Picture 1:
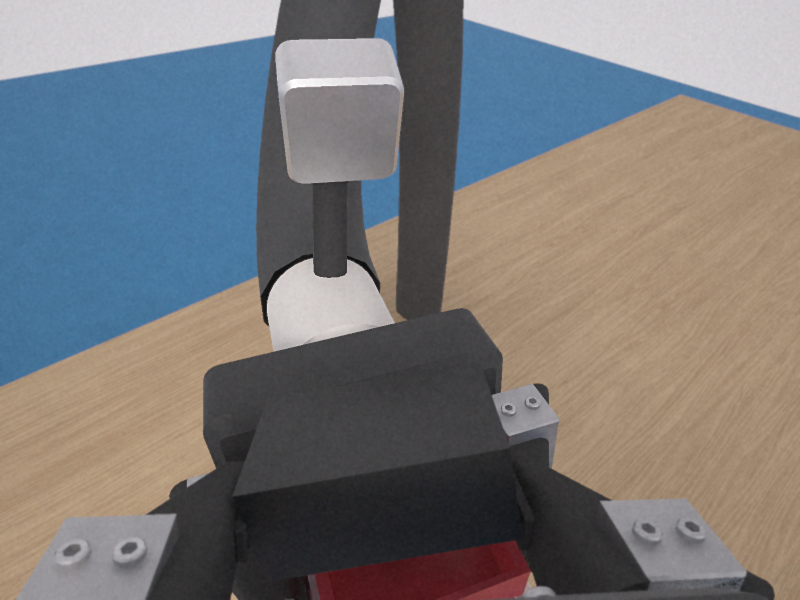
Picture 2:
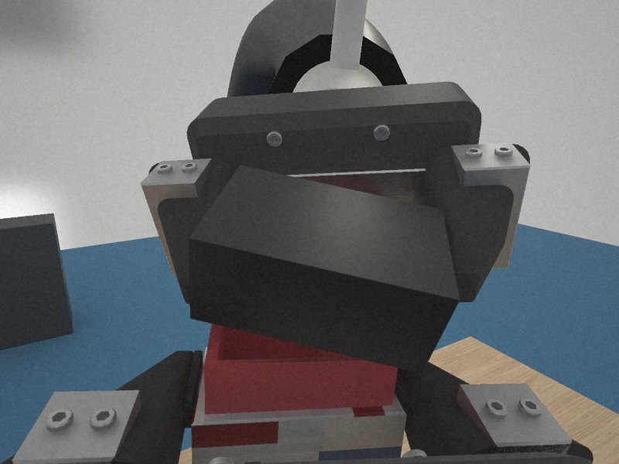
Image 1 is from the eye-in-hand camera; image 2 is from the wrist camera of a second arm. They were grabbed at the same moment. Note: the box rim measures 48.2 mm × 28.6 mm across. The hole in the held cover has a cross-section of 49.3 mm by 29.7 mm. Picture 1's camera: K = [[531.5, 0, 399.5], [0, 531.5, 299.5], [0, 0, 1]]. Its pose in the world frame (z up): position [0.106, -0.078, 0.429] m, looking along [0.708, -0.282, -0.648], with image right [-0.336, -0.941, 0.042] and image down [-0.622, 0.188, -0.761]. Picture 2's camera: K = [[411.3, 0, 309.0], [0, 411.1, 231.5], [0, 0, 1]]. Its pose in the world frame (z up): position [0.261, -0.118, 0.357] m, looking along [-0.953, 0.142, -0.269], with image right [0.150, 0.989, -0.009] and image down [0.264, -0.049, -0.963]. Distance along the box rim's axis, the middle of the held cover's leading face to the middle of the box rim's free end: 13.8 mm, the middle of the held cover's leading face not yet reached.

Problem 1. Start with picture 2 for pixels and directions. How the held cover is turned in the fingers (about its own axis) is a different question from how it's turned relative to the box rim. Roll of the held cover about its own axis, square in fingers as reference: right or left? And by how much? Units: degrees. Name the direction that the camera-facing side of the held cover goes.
left, 5°
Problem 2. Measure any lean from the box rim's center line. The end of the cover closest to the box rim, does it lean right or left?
It leans left.
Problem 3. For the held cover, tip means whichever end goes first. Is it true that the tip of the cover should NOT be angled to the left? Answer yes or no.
yes
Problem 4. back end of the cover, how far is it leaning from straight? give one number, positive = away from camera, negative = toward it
-20°
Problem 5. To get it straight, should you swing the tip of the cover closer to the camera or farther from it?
closer
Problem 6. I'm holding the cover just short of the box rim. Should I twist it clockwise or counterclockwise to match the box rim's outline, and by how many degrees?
Counterclockwise, 15 degrees.
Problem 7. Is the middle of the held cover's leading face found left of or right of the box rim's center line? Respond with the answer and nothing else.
right
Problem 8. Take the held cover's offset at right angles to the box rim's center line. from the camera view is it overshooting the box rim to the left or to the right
to the right
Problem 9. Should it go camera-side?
No.
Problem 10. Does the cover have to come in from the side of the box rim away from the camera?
No
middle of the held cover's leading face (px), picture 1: [392, 501]
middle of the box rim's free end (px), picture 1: [413, 548]
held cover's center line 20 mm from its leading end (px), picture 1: [374, 432]
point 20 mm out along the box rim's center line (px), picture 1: [412, 507]
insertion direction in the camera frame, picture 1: [0.02, 0.75, 0.66]
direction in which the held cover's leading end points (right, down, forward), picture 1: [0.19, 0.91, 0.38]
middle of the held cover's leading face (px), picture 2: [315, 295]
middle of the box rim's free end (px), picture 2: [298, 332]
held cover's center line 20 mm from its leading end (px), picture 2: [329, 233]
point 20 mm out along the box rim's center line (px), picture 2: [302, 264]
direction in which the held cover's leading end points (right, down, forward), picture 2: [-0.16, 0.80, 0.58]
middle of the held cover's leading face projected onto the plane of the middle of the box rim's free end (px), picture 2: [312, 343]
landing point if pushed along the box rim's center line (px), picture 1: [393, 529]
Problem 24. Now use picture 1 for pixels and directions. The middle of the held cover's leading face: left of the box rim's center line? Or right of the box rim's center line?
left
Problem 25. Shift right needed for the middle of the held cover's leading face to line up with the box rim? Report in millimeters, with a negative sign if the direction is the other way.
4.7
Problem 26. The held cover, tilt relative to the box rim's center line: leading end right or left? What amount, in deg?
right, 9°
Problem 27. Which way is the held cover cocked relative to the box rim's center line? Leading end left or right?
right
